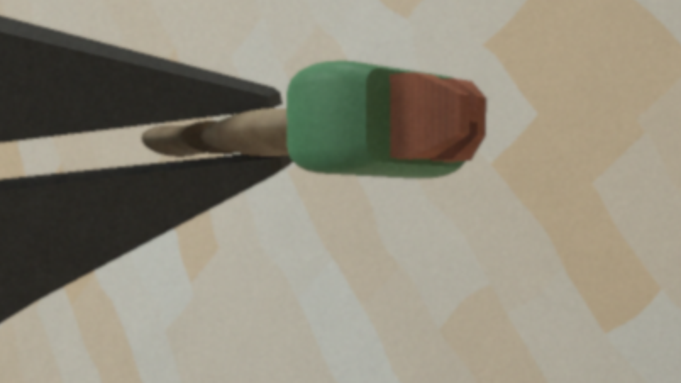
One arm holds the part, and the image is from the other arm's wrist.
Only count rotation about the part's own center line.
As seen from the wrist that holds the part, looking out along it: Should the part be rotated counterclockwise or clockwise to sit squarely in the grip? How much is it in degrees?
14° clockwise
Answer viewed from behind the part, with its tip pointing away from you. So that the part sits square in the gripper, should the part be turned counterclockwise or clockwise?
clockwise
